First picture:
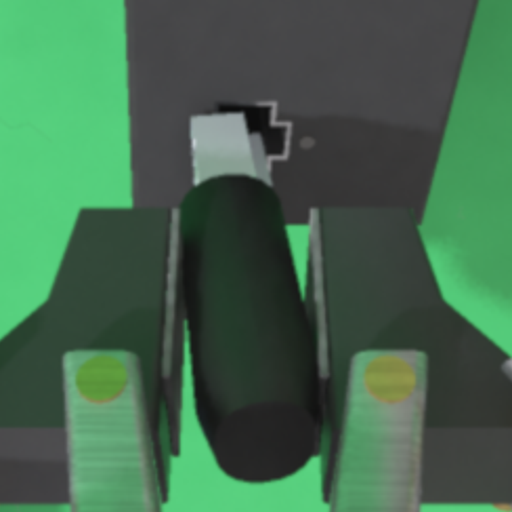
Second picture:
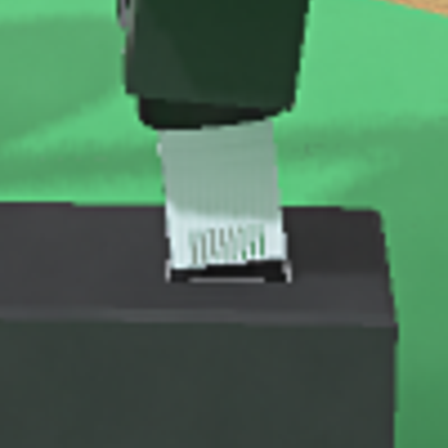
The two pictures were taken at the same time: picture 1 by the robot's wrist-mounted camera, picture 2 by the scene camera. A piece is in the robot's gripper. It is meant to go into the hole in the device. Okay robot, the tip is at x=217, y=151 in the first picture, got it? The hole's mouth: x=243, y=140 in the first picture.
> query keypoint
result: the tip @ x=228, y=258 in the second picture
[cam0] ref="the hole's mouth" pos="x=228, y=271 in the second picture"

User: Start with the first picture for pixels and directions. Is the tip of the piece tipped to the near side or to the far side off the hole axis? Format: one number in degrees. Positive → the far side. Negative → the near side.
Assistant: 6
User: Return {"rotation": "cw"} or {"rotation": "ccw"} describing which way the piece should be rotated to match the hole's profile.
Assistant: {"rotation": "cw"}
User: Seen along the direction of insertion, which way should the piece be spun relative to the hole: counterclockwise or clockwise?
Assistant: It should be spun clockwise.
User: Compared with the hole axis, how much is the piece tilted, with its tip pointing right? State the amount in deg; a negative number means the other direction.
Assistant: -4
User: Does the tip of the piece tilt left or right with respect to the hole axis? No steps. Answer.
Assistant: left
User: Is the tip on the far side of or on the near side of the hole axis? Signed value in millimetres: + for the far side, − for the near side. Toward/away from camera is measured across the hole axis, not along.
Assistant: -0.4
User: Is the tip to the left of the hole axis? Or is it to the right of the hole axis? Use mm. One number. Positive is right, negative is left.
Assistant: -3.4
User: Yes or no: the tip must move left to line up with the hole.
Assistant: no
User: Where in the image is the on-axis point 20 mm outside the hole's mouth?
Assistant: x=251, y=251
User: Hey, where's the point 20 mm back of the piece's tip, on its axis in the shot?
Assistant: x=234, y=251
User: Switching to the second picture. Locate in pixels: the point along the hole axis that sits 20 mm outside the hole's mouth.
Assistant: x=231, y=85
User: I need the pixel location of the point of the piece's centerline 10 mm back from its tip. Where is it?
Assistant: x=218, y=164
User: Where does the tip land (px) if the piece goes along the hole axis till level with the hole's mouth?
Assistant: x=227, y=280
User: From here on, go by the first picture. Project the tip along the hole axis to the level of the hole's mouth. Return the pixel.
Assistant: x=217, y=139
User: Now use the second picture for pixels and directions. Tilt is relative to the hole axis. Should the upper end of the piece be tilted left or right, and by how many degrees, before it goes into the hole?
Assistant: Right, 7 degrees
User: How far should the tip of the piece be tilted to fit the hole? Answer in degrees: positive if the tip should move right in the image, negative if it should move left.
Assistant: -7°
